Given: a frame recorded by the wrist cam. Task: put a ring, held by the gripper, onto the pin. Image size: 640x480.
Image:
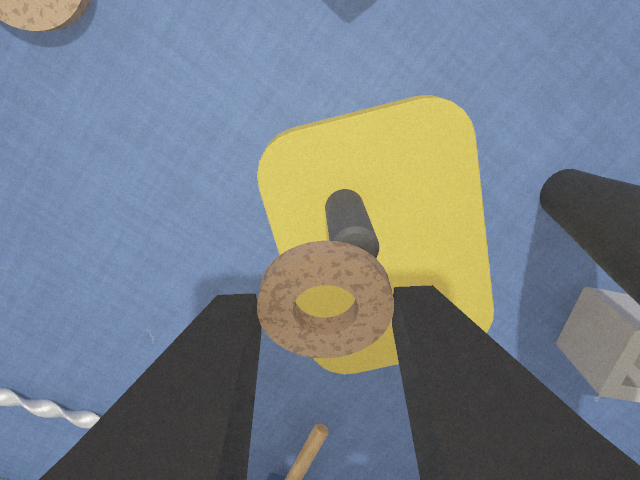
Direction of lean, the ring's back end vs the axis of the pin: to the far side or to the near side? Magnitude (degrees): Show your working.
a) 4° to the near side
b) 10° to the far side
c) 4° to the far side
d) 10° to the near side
If it were straight, the ring would be seen about 30° from end-on
It's seen about 40° from end-on
Its back end leans 40 - 30 = 10° to the far side, so its leading end points to the near side
=> b
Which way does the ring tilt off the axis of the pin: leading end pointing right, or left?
Right
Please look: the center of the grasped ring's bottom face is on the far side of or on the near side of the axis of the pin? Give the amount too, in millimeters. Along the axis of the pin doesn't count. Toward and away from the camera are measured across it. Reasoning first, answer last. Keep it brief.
Leading end at (325, 294), pin at (355, 251)
Gap along the axis ≈ 3.1 mm
Pushed straight on, it lands at (324, 285)
Its miss has a component of 28.9 px to the far side
Scale that way ≈ 4.91 px/mm
Offset = 28.9 / 4.91 = 5.9 mm
=> Far side, 5.9 mm
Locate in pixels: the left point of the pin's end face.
(336, 254)
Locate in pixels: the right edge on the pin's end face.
(374, 247)
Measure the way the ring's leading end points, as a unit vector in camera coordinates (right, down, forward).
[-0.02, -0.55, 0.84]
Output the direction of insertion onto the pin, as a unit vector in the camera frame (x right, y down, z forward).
[-0.04, -0.40, 0.92]
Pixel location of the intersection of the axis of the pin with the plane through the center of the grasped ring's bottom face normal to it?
(357, 258)
